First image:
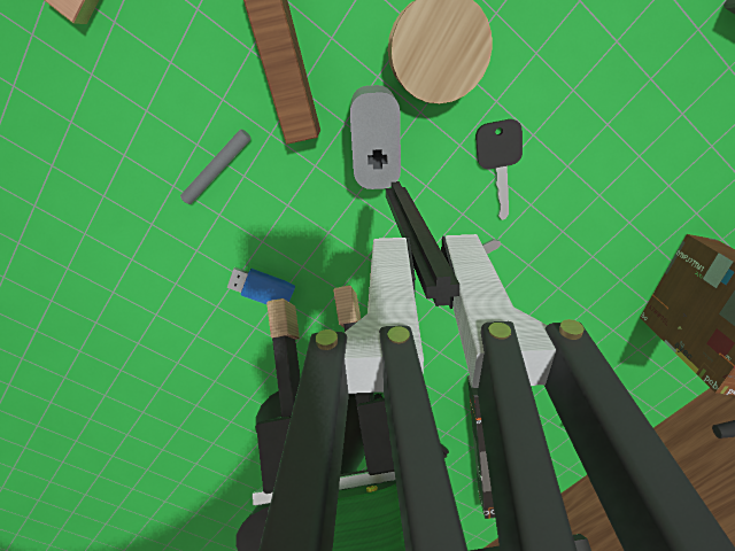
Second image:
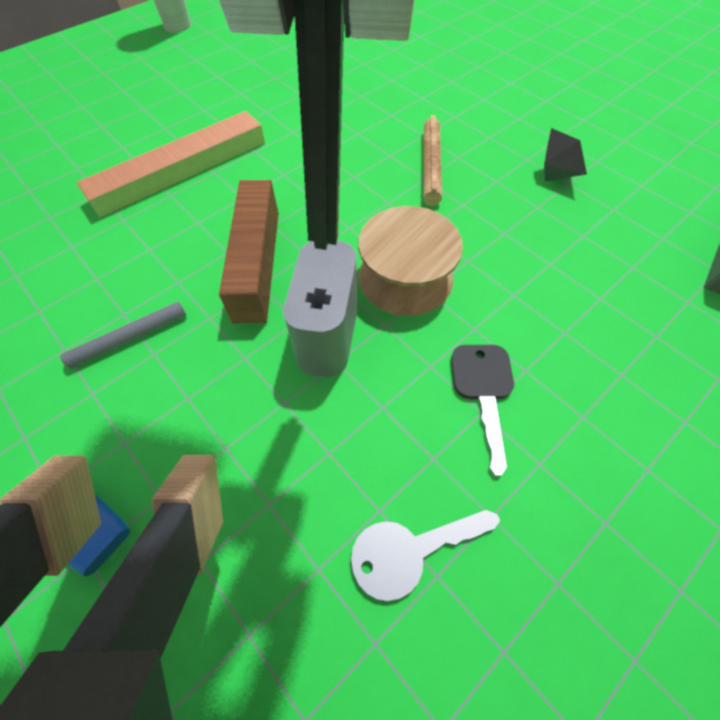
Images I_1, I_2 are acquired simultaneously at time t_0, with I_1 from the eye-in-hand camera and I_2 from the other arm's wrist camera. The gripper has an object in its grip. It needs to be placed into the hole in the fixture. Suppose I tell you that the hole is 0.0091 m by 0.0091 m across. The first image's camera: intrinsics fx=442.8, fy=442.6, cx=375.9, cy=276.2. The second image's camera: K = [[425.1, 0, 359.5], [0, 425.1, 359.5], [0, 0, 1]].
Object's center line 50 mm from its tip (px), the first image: (419, 241)
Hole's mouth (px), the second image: (318, 298)
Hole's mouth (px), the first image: (377, 159)
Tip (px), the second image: (323, 238)
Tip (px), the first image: (395, 191)
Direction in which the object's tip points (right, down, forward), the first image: [-0.11, -0.47, 0.88]
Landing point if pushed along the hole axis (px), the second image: (331, 310)
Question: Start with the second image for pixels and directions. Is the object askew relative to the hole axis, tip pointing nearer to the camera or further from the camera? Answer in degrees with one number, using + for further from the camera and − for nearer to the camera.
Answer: 1
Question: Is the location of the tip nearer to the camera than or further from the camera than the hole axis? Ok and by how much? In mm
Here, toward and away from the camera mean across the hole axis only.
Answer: Nearer, 6.1 mm
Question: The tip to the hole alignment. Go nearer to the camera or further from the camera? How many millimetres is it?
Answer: Further, 6.1 mm
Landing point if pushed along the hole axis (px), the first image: (389, 169)
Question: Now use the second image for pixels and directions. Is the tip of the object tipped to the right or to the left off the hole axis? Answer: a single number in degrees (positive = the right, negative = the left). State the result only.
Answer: -4
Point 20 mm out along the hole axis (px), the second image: (312, 260)
